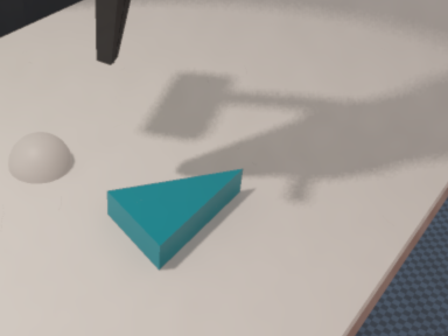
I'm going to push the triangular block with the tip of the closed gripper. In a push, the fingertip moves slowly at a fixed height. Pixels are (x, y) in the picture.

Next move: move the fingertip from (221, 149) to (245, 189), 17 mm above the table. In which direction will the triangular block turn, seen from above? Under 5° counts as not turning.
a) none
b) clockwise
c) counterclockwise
b
